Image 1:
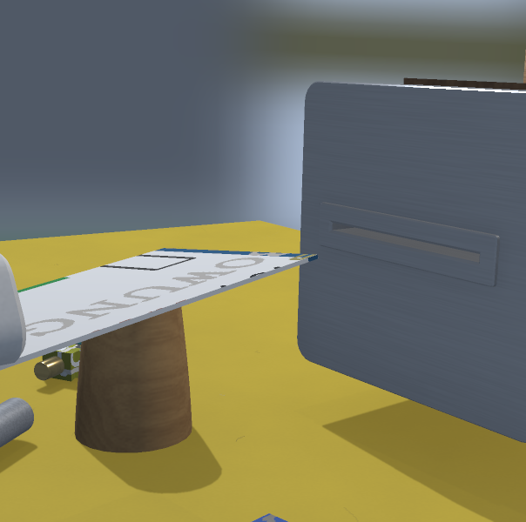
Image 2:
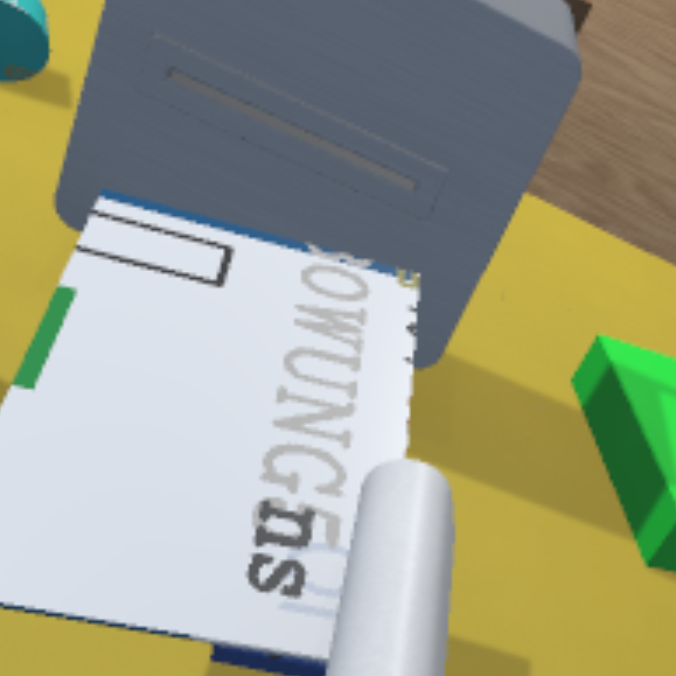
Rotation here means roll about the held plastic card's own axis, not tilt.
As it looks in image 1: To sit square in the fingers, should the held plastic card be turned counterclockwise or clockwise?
Counterclockwise

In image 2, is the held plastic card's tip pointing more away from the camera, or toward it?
Away
